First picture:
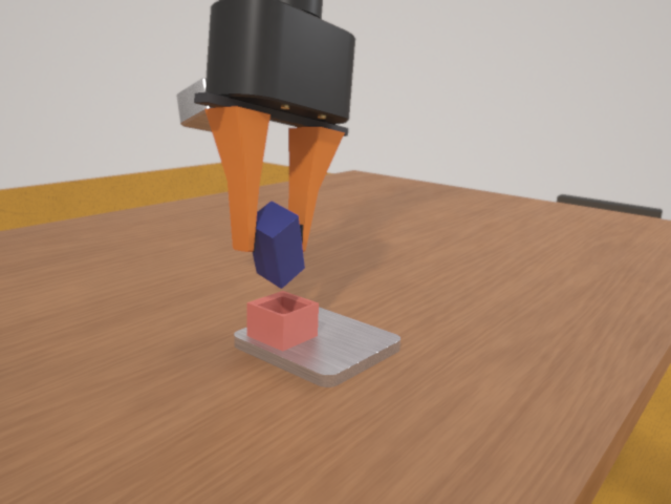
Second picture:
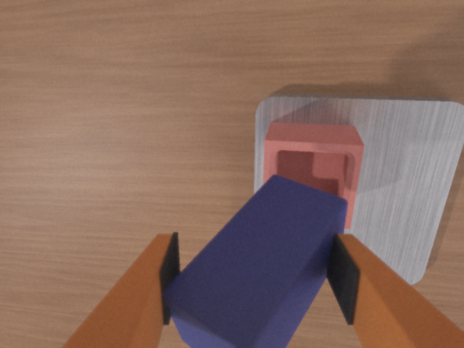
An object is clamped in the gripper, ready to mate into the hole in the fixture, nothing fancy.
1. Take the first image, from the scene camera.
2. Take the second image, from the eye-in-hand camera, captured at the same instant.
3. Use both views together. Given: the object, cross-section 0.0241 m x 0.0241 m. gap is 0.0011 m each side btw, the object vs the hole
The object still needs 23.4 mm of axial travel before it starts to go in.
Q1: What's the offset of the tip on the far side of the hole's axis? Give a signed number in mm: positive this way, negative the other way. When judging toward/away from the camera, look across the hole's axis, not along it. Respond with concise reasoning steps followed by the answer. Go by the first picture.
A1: The first picture: tip at [280, 270], hole at [283, 302]
The second picture: tip at [306, 214], hole at [308, 186]
Let g be the gap along the axis, d the offset away from the first picture's camera, and s the offset to the right in the first picture
s ≈ -2.1 mm
In the first picture it looks 22.0 mm out along the axis: 0.93 g + 0.36 d = 22.0
In the second picture it looks -0.9 mm across the axis (right is positive): 0.79 d + 0.61 s = -0.9
Solving: g = 23.5 mm, d = 0.5 mm
Answer: 0.5
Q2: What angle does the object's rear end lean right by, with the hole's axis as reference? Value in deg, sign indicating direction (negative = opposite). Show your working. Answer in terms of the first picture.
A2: Tip at [280, 270]
30 mm back along its center line: [275, 239]
If it were straight, that would be at [281, 227]
The difference has a component of 5.7 px left
At about 1.54 px/mm, that's 5.7 / 1.54 = 3.7 mm
Its rear end leans asin(3.7 / 30) = 7° that way, so its tip points right
Answer: -7
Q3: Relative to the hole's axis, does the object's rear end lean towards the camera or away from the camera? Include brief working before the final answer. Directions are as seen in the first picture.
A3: If it were straight, the object would be seen about 72° from end-on
It's seen about 42° from end-on
Its rear end leans 72 - 42 = 30° towards the camera, so its tip points away from the camera
Answer: towards
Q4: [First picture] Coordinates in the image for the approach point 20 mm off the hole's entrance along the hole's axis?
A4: [283, 275]
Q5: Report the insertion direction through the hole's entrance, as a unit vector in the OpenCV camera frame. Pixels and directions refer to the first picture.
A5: [-0.04, 0.96, 0.28]
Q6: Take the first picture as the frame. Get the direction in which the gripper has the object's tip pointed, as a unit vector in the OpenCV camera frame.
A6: [0.05, 0.69, 0.73]
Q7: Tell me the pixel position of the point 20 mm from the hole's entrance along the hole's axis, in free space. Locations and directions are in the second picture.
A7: [309, 213]
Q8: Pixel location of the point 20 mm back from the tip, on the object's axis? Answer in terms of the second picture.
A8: [273, 259]
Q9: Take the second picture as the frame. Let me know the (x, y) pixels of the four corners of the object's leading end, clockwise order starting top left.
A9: [272, 172], [348, 199], [341, 255], [275, 225]
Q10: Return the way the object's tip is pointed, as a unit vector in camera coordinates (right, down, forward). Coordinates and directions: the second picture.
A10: [0.60, -0.56, 0.58]
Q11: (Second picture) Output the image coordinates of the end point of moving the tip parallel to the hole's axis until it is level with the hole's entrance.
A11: [306, 181]
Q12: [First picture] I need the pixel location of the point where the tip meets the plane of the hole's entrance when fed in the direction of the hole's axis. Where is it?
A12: [280, 302]
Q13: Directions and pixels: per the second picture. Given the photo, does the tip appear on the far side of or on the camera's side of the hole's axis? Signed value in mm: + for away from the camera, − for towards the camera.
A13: -1.9
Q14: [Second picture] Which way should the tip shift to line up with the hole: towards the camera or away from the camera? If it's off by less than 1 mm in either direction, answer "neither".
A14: away
